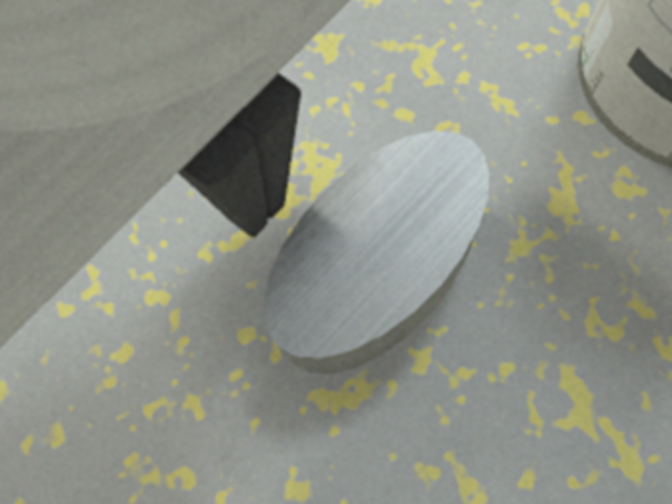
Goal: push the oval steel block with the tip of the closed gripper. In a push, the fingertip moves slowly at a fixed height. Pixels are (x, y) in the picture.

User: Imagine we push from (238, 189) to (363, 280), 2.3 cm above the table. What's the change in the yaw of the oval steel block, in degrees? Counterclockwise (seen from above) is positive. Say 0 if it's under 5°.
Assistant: 25
